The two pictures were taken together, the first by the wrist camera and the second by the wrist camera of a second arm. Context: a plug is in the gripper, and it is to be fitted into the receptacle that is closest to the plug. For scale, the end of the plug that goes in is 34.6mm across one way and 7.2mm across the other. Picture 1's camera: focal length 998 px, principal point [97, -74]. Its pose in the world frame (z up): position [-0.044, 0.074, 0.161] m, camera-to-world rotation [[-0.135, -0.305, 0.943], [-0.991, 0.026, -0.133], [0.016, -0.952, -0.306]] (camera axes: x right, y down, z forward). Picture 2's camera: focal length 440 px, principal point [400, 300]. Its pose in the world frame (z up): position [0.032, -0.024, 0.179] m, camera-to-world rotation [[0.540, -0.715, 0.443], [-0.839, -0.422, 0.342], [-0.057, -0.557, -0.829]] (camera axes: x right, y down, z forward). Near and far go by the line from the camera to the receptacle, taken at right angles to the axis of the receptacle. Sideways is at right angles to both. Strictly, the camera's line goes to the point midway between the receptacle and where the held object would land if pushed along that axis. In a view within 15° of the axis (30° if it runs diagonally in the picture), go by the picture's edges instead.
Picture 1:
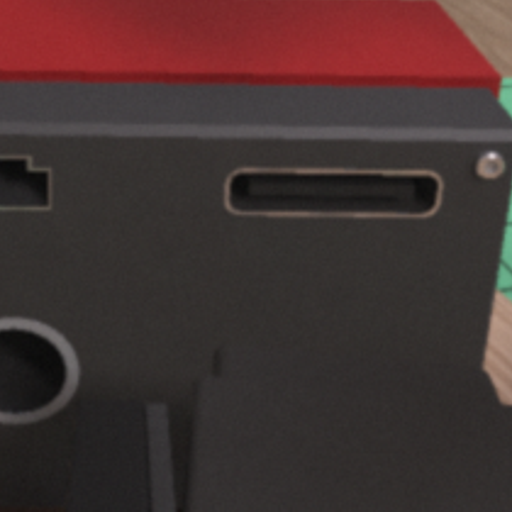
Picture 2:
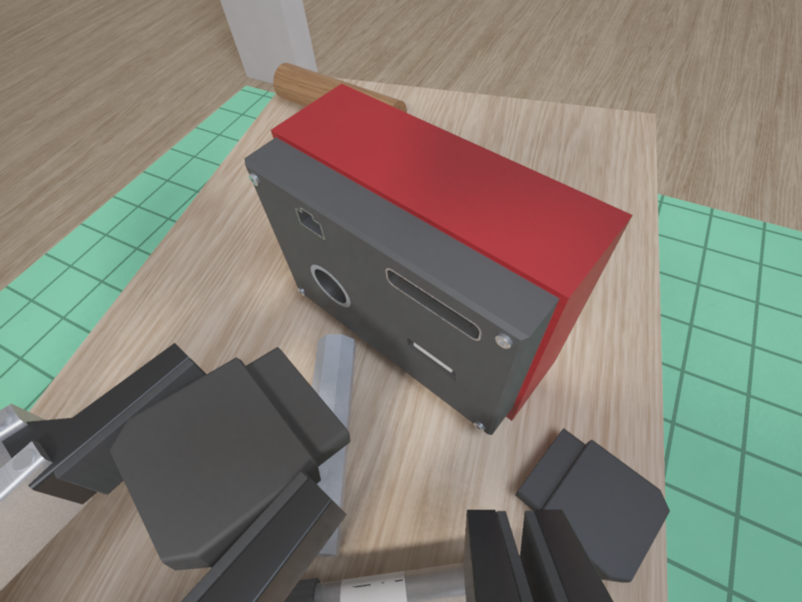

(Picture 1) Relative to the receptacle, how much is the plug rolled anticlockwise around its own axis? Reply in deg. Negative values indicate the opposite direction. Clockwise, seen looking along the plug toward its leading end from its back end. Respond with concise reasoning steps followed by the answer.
Across its leading end, its midline runs from [212, 367] to [490, 393]
Matched to the receptacle, that would run from [212, 365] to [490, 395]
So it's rolled about 1° anticlockwise
Answer: +1
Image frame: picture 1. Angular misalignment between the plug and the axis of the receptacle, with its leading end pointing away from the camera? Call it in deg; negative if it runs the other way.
+12
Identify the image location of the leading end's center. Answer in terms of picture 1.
[349, 380]
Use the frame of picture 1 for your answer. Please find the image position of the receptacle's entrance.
[333, 193]
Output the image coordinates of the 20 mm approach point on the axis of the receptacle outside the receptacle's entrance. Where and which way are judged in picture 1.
[363, 268]
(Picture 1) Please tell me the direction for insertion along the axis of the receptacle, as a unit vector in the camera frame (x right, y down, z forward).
[0.00, -0.31, 0.95]
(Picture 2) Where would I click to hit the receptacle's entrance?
[430, 303]
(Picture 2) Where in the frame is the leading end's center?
[312, 391]
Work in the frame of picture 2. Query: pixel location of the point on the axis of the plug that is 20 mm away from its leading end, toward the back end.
[244, 437]
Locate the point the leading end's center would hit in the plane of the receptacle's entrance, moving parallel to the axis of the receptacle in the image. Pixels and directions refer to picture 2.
[411, 291]
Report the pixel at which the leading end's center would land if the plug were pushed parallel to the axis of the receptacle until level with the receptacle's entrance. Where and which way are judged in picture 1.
[288, 194]
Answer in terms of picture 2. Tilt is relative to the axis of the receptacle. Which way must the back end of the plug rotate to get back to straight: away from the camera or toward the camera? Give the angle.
Away from the camera, 5°
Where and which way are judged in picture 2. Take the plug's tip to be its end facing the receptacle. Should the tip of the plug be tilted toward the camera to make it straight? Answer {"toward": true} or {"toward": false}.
{"toward": true}
